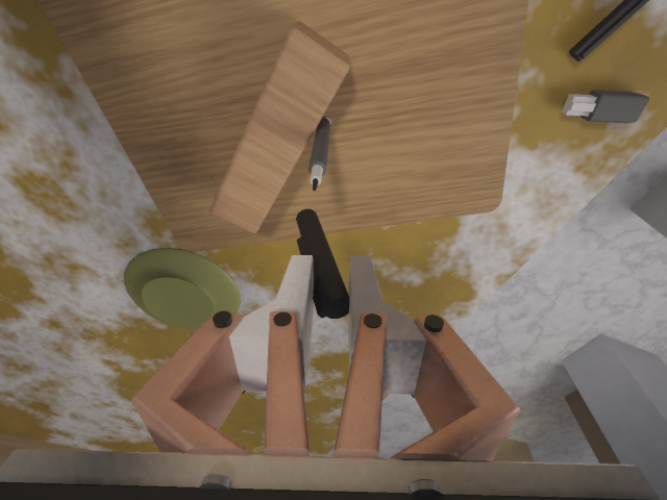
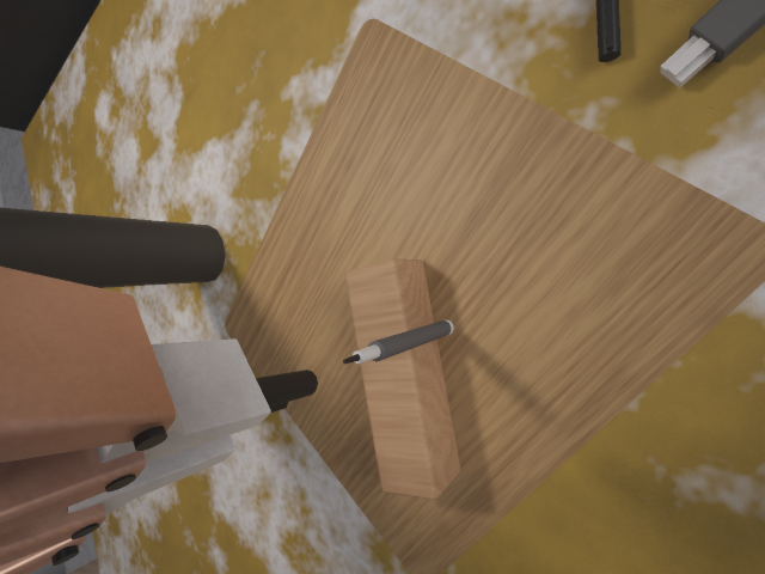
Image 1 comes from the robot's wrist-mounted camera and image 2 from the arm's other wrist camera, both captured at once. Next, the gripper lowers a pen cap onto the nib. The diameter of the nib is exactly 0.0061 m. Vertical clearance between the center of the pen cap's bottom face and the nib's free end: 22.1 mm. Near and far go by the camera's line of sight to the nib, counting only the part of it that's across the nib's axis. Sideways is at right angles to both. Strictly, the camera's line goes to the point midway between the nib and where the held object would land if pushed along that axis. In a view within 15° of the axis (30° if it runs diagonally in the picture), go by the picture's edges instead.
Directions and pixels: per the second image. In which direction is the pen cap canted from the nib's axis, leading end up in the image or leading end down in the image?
Down

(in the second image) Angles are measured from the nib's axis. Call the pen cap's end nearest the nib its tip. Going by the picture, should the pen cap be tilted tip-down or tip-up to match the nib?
tip-up

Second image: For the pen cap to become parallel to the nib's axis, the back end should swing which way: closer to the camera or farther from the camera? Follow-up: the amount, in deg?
15° farther
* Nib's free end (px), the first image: (314, 189)
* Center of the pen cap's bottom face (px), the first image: (306, 217)
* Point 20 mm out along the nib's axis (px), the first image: (311, 210)
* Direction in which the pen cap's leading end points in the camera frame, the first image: [-0.25, -0.61, 0.75]
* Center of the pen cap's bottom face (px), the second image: (306, 382)
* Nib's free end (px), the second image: (344, 361)
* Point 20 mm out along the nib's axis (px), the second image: (310, 373)
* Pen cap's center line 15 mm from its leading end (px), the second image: (282, 388)
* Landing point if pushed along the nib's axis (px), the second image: (344, 368)
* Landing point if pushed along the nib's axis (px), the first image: (310, 193)
